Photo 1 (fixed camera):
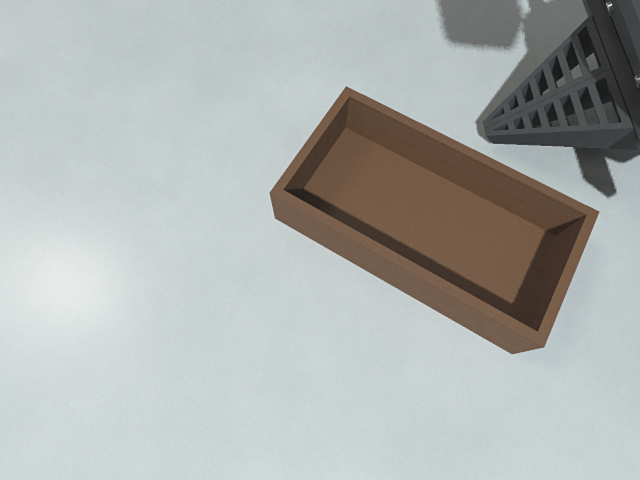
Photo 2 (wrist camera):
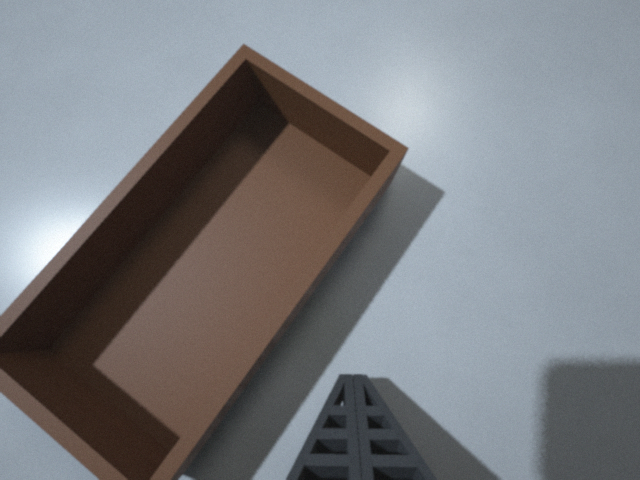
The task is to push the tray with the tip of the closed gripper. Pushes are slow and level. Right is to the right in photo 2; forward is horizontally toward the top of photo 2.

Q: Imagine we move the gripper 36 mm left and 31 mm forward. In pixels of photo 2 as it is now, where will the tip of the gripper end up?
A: (235, 279)

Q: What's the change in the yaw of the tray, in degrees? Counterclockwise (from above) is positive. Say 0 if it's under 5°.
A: 0
